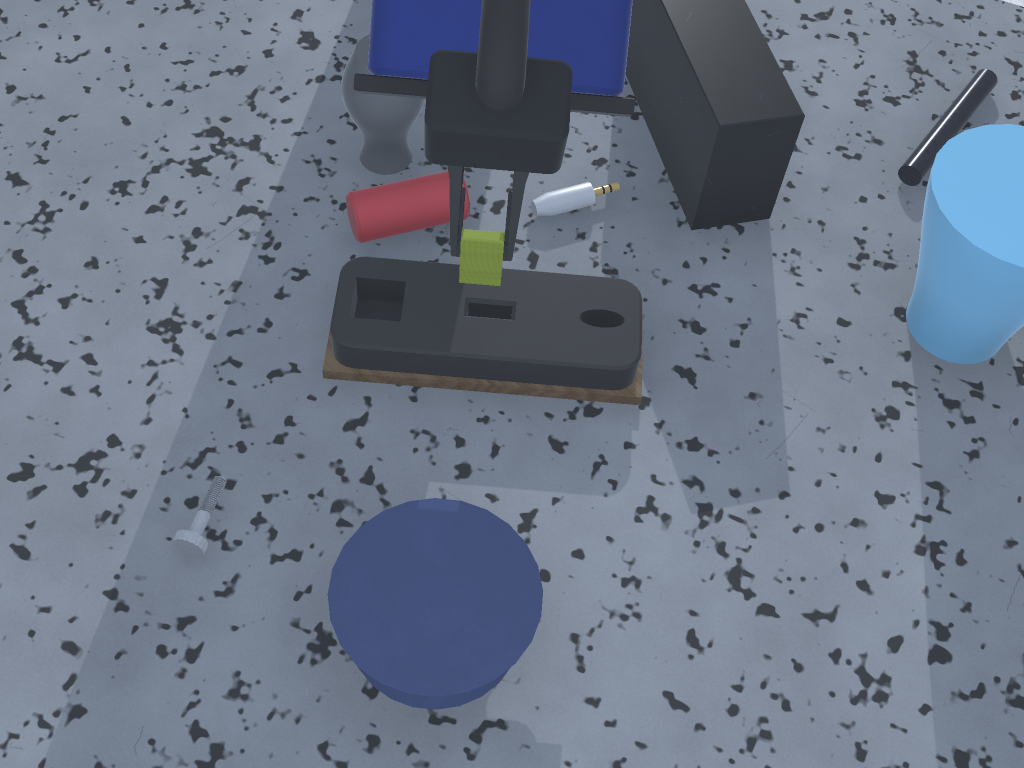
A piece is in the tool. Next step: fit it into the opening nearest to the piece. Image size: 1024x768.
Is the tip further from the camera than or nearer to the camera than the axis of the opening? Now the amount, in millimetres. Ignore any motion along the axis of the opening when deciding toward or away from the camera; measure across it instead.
0.2 mm further
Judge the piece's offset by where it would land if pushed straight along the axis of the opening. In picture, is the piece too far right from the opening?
No
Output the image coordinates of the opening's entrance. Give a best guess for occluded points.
(490, 308)
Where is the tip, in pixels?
(480, 280)
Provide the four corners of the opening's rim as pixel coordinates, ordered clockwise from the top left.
(468, 300), (512, 304), (511, 317), (467, 313)
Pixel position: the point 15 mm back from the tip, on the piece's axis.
(481, 254)
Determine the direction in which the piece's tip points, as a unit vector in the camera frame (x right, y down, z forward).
[-0.06, 0.56, 0.83]
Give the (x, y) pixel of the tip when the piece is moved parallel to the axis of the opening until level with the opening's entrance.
(478, 307)
